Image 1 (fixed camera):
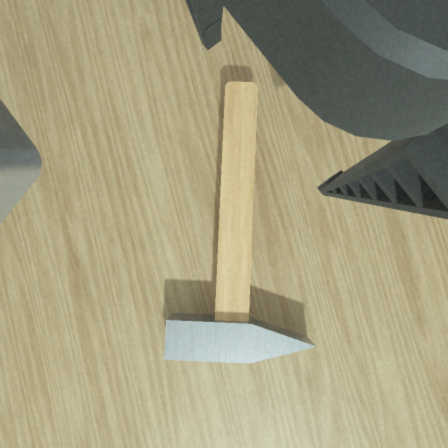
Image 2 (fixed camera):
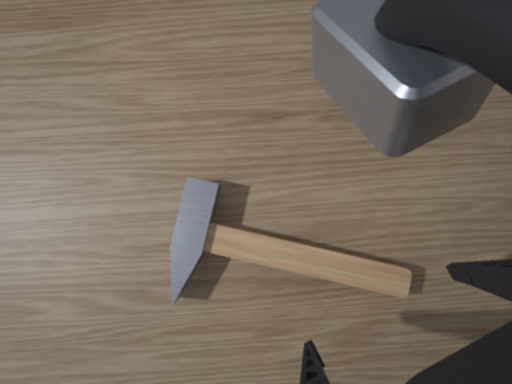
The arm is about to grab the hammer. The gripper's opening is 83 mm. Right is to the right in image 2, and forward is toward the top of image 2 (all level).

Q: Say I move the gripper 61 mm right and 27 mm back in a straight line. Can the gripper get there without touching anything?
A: Yes.
